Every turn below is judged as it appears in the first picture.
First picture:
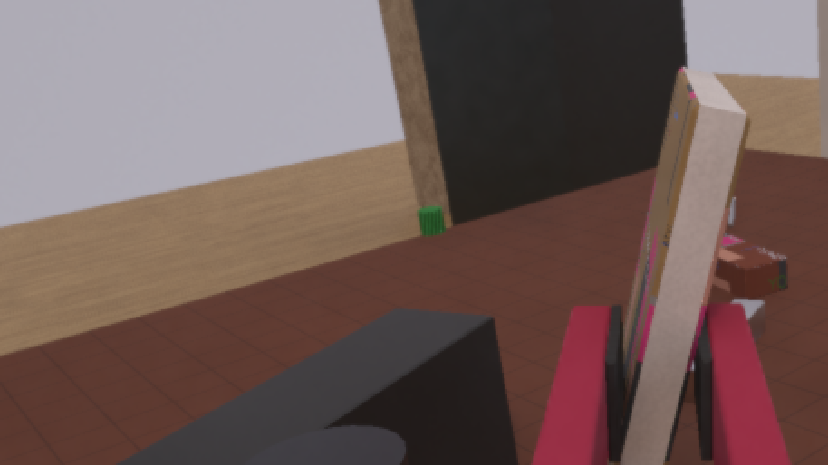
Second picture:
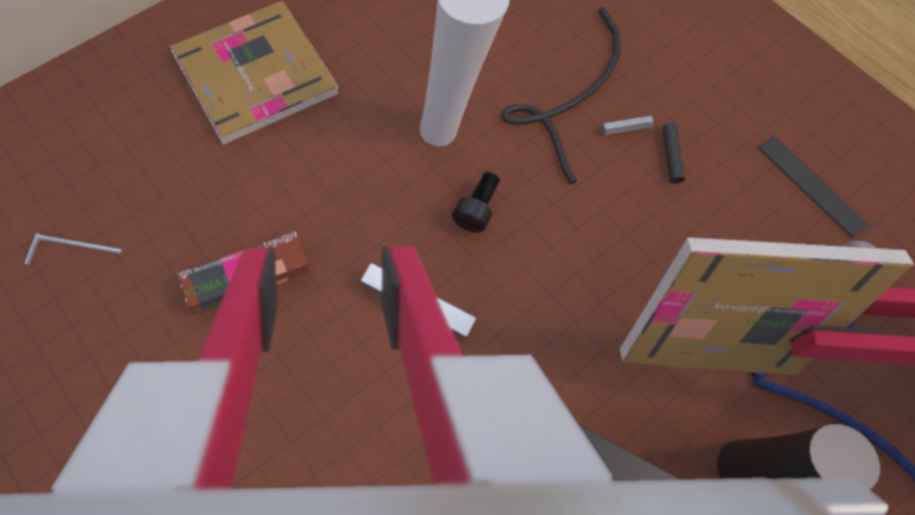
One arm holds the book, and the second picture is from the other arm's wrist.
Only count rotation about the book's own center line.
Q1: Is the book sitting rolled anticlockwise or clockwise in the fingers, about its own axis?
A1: clockwise
